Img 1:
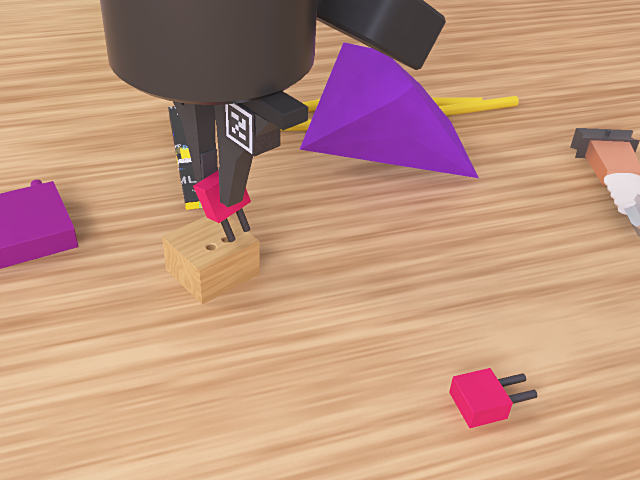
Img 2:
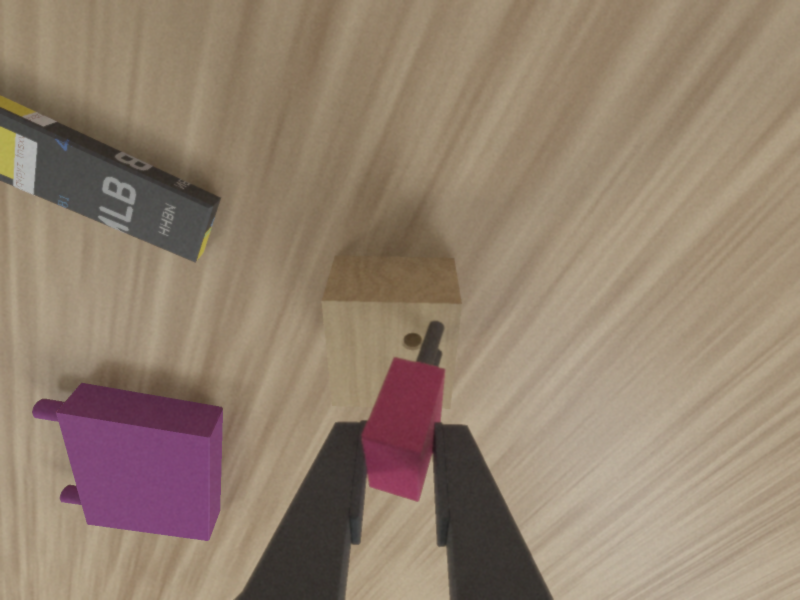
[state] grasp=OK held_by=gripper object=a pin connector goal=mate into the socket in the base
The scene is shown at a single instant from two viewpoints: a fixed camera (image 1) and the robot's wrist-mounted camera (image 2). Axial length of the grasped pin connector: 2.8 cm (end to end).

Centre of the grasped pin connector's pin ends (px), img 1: (239, 234)
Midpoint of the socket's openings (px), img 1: (219, 242)
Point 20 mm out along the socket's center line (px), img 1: (216, 204)
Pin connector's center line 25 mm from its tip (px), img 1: (218, 184)
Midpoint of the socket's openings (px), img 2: (412, 355)
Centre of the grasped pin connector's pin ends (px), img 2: (435, 339)
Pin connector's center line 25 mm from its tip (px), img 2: (398, 452)
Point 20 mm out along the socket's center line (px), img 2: (412, 430)
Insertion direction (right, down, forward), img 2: [0.02, -0.55, 0.83]
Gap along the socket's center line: 3.4 mm
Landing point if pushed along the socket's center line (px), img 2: (435, 329)
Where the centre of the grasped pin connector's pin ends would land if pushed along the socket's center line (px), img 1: (239, 241)

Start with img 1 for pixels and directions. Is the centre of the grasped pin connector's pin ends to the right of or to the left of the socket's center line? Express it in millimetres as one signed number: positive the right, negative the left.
8.7

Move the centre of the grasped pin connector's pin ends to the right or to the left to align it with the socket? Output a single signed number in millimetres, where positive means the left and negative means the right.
8.7

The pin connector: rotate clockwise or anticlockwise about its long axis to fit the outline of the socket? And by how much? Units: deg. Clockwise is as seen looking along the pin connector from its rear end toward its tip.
0°

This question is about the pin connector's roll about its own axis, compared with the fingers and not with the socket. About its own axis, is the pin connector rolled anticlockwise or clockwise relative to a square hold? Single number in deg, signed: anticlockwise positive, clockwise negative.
1

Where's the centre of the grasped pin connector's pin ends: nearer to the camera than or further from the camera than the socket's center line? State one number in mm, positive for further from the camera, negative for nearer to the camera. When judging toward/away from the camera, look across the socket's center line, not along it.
0.4

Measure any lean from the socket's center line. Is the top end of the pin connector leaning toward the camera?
No

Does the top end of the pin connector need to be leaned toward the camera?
Yes

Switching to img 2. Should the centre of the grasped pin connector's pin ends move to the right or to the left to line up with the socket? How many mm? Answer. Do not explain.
Left, 5.1 mm

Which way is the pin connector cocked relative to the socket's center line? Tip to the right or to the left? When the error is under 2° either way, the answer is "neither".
Right

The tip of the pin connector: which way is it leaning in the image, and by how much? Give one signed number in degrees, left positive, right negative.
-17°
